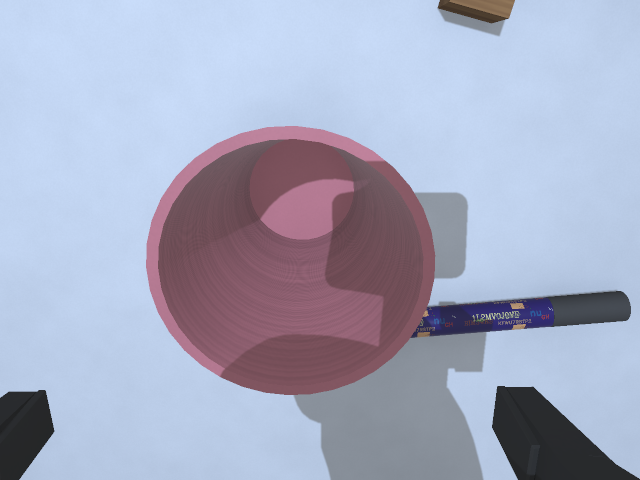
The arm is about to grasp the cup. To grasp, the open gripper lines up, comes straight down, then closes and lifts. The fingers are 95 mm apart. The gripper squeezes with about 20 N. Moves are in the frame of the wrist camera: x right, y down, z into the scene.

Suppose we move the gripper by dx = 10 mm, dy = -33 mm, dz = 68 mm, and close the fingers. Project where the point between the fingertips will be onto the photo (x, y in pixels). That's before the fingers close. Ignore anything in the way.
(319, 250)

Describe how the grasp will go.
A finger hits the cup on the way in.
